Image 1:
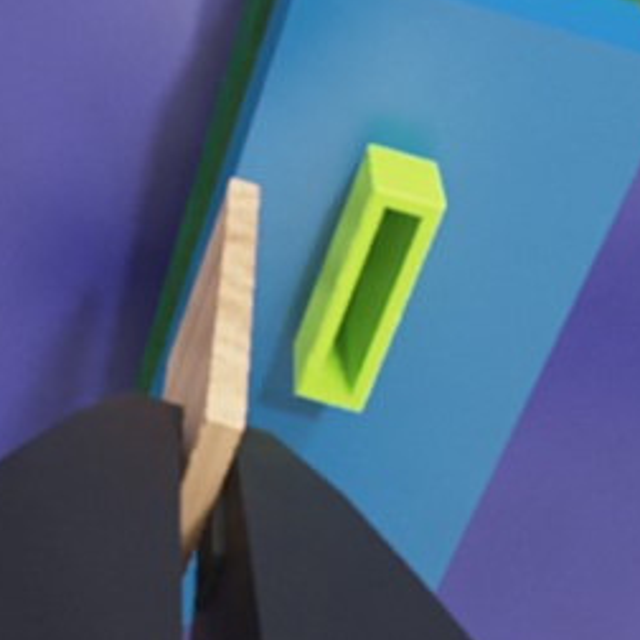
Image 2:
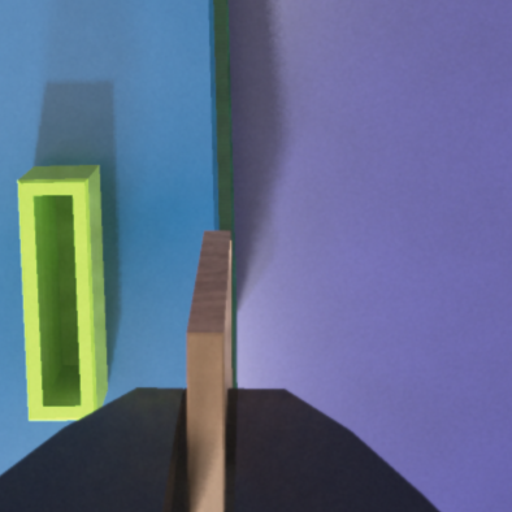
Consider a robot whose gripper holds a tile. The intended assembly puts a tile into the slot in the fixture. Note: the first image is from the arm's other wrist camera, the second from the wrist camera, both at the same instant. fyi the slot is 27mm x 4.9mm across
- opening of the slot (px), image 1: (367, 305)
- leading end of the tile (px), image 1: (212, 275)
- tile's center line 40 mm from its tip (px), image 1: (187, 486)
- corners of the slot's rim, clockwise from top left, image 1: (384, 205), (424, 216), (350, 398), (313, 387)
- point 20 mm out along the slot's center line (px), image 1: (375, 395)
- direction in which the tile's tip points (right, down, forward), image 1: [0.11, -0.43, 0.90]
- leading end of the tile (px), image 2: (218, 335)
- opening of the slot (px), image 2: (57, 302)
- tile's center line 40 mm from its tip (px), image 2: (208, 451)
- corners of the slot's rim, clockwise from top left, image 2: (33, 195), (72, 194), (81, 406), (42, 406)
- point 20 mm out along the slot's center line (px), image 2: (32, 344)
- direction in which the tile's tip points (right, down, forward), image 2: [0.07, -0.15, 0.99]
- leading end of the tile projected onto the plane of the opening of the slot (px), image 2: (219, 318)
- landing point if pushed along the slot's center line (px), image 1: (216, 243)
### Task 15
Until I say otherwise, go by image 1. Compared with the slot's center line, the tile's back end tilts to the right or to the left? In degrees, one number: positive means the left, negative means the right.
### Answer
0
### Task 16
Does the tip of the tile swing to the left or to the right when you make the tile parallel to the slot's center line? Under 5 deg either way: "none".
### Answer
none
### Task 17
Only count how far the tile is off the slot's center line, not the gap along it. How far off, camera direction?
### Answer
8.3 mm too close to the camera.
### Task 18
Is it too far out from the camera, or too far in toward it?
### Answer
Too far in toward the camera, 8.3 mm.
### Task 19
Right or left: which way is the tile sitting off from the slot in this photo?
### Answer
left
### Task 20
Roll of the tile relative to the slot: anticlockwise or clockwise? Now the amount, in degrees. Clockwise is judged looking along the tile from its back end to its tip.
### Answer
clockwise, 1 deg
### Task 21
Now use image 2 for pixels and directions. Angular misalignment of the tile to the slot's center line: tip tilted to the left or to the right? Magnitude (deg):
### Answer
0 deg
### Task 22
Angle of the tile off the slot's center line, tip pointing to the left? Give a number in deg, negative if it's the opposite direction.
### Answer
0
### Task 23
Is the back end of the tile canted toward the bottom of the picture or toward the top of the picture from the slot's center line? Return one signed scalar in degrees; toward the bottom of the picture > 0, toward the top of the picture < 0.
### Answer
0
